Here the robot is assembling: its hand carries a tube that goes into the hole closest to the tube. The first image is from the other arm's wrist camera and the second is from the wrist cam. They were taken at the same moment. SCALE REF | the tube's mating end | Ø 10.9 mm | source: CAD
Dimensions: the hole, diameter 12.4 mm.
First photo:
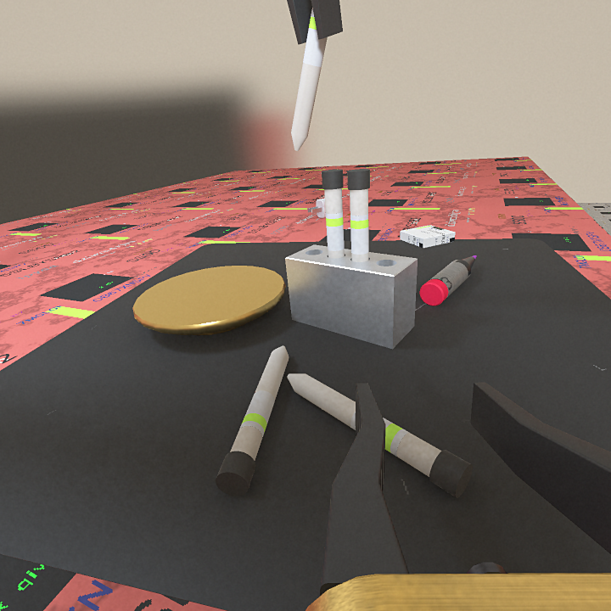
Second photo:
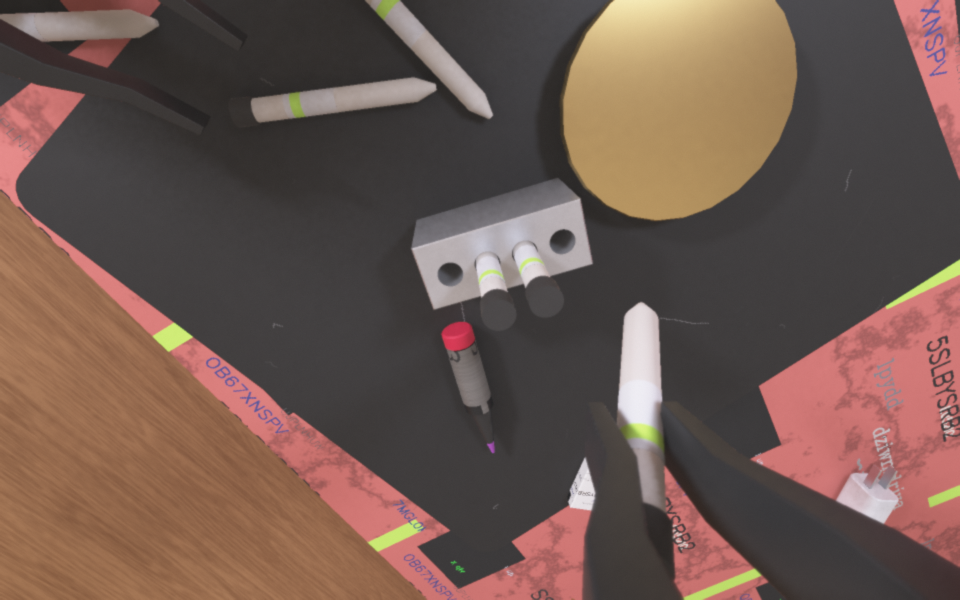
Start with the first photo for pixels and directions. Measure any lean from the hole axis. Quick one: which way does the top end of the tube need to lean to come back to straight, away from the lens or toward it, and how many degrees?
Away from the lens, 13.5°

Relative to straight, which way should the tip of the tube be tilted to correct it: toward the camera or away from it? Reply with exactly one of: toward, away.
toward

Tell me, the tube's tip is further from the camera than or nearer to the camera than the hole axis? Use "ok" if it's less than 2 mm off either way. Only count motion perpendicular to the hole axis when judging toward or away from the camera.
Further

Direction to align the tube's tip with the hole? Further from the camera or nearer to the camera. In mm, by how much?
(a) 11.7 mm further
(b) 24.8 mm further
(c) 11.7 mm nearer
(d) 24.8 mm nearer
c

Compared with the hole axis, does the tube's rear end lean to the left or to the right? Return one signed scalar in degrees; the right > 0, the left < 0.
16.1

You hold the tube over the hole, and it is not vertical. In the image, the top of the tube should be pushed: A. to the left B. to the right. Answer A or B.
A
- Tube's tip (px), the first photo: (296, 150)
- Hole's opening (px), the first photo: (314, 252)
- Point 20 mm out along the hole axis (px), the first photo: (312, 223)
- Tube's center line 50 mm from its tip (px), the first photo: (312, 60)
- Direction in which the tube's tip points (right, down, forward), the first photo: [-0.20, 0.77, 0.61]
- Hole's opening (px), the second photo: (562, 241)
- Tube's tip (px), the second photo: (641, 305)
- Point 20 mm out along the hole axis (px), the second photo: (572, 256)
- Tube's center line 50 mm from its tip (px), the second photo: (639, 400)
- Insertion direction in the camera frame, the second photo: [-0.07, -0.43, 0.90]
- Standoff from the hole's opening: 66.4 mm
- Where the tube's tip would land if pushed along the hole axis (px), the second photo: (589, 244)
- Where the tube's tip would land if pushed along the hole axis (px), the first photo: (305, 248)
